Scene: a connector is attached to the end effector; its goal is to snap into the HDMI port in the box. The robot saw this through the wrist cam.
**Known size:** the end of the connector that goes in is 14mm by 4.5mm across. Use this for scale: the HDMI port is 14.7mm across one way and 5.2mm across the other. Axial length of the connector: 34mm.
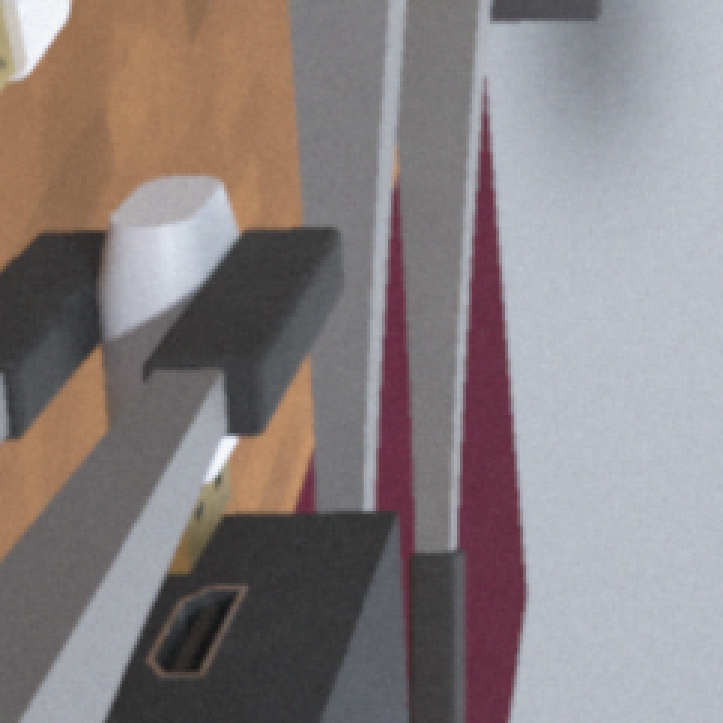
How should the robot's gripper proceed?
It's lined up and straight, so slide it straight in.
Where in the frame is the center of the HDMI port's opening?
[195, 630]
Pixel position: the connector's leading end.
[188, 536]
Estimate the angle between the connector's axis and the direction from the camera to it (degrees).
62 degrees
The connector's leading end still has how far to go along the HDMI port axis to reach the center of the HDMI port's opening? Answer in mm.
10.0 mm
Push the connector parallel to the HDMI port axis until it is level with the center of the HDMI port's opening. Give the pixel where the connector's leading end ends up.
[195, 629]
